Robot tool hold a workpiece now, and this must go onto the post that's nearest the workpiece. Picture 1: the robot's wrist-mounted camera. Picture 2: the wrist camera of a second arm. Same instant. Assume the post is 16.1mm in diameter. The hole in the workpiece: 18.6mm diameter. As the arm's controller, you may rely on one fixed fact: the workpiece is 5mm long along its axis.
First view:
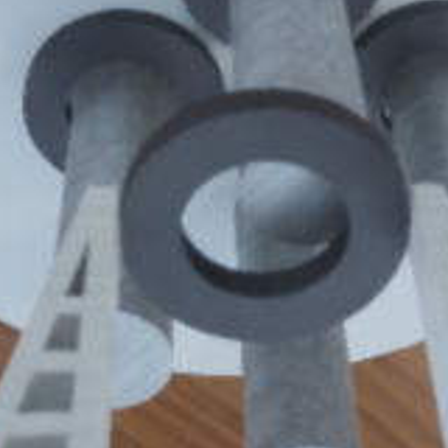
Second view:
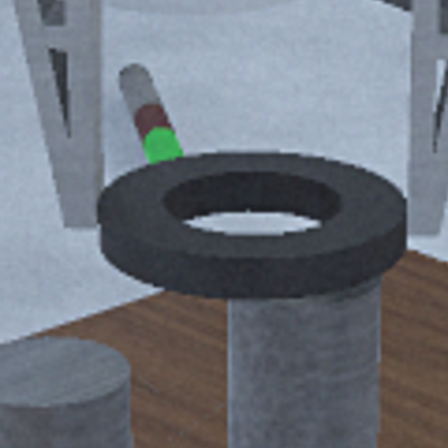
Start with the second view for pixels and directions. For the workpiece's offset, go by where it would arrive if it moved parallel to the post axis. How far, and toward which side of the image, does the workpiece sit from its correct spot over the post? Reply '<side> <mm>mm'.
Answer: left 5.4mm
